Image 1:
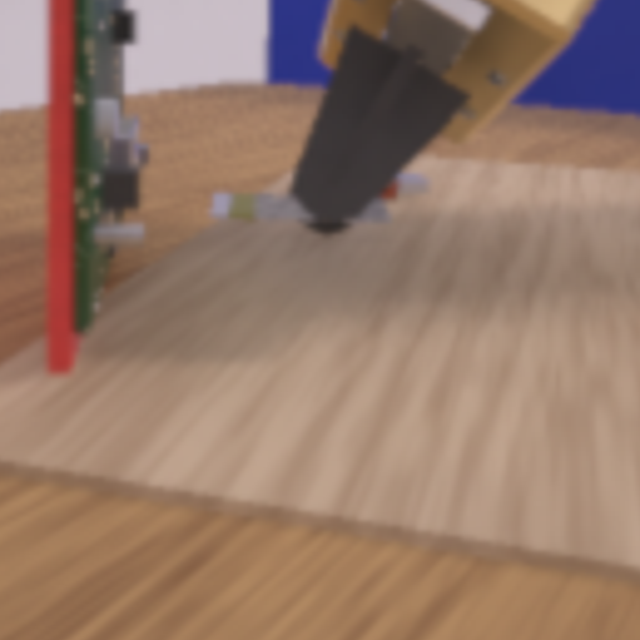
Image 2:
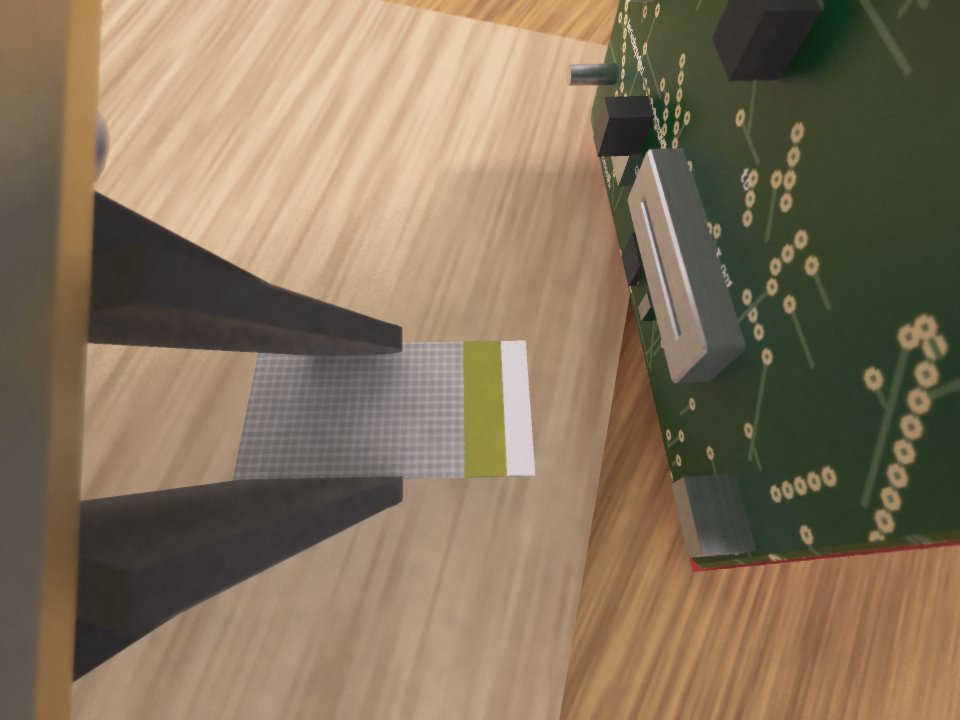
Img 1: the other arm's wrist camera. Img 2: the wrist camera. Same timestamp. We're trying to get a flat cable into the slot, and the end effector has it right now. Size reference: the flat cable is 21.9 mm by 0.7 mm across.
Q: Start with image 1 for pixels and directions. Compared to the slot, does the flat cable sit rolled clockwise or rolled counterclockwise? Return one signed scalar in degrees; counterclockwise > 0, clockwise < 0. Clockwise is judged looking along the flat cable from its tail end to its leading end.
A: 3

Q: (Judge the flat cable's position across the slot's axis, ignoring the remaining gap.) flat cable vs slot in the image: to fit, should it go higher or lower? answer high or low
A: high

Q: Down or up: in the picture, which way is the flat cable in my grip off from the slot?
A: down

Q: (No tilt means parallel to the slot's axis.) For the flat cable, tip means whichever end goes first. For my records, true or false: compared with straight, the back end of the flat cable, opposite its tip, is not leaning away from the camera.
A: True

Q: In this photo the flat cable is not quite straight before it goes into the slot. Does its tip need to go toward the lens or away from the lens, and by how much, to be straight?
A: Toward the lens, 3°

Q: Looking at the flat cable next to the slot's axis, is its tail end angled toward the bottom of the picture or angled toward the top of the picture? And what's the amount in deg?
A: down, 1°

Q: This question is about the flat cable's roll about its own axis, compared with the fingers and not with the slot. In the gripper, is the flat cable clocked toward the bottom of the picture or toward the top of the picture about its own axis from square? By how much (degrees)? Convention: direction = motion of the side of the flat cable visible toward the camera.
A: down, 23°

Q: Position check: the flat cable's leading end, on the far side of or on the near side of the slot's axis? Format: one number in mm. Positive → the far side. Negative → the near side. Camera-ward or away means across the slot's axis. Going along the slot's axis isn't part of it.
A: 16.6

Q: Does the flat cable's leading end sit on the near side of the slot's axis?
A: no

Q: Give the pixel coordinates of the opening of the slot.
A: (136, 148)

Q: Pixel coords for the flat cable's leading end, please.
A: (212, 204)

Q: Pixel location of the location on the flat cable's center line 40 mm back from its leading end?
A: (378, 210)

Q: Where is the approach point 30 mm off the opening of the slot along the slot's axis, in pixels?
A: (269, 151)

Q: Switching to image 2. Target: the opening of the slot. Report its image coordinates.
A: (659, 263)

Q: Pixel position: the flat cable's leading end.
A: (529, 404)

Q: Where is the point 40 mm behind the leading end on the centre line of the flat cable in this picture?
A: (262, 408)

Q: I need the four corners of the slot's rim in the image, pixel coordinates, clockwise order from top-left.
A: (643, 196), (679, 333), (676, 337), (641, 202)

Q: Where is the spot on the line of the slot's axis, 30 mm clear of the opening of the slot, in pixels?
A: (441, 273)

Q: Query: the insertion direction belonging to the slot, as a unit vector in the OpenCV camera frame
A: [1.00, -0.06, 0.06]

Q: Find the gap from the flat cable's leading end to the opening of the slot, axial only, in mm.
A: 17.9 mm

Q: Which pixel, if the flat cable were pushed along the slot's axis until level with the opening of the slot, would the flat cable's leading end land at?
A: (644, 397)

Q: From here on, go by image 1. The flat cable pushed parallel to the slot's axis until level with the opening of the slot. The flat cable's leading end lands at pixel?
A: (138, 203)

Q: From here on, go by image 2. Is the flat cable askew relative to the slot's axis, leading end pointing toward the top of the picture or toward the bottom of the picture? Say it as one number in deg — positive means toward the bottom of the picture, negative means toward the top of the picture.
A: 3

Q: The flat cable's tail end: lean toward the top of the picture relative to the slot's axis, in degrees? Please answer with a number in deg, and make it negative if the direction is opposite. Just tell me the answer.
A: 3
